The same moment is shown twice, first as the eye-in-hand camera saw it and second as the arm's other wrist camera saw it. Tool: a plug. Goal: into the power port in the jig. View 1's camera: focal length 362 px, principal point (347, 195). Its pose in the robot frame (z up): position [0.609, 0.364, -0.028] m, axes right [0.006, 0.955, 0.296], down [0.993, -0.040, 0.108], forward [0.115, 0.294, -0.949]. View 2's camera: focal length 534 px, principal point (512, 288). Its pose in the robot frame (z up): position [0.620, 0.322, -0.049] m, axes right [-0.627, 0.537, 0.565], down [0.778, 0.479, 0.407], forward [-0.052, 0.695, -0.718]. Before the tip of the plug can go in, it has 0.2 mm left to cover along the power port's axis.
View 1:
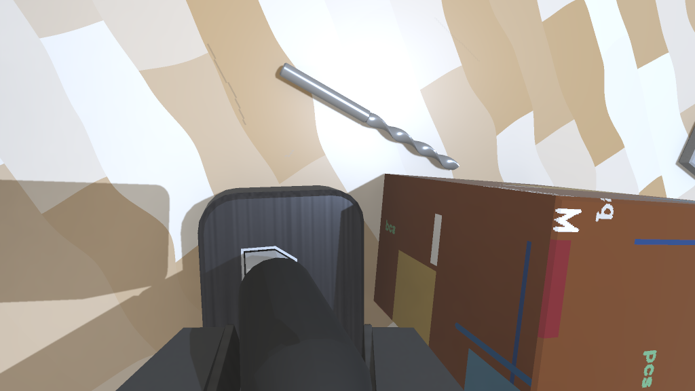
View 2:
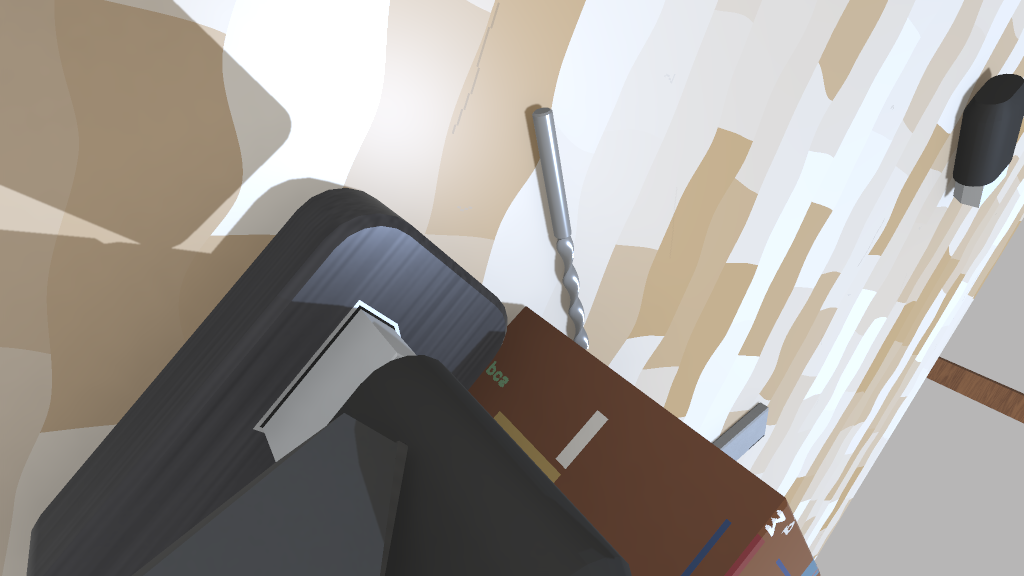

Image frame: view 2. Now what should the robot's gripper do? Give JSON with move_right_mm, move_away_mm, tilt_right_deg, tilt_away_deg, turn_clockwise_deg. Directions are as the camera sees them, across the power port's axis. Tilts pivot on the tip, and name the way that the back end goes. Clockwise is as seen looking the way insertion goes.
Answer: {"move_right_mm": 0.1, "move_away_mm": -0.1, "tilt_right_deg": 0, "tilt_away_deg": 0, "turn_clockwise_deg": 0}
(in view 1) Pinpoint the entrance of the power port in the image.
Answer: (270, 293)
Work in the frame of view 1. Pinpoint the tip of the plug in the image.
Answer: (271, 294)
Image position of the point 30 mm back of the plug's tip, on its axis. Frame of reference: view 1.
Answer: (288, 358)
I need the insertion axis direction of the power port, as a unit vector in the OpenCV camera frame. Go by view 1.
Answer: [-0.30, -0.11, 0.95]
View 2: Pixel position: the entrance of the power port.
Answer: (341, 380)
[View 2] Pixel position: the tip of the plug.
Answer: (342, 381)
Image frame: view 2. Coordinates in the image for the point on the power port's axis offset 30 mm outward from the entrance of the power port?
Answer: (429, 519)
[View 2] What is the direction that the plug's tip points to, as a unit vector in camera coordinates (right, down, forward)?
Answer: [-0.57, -0.41, 0.72]
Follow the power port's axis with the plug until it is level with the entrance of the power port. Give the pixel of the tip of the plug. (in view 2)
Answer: (341, 381)
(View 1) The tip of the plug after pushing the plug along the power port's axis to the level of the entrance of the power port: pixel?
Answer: (271, 293)
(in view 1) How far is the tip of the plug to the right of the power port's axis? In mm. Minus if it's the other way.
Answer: 0
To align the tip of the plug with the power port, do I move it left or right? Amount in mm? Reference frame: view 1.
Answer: 0 mm
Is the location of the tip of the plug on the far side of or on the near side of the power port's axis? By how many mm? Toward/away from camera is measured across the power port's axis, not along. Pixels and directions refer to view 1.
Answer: 0 mm
